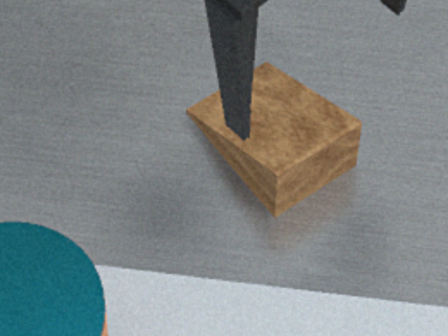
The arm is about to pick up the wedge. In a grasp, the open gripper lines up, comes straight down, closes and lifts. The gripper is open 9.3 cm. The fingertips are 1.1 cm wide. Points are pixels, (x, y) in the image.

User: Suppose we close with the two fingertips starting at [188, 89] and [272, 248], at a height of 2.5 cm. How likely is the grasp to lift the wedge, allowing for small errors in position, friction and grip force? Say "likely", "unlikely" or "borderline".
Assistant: unlikely
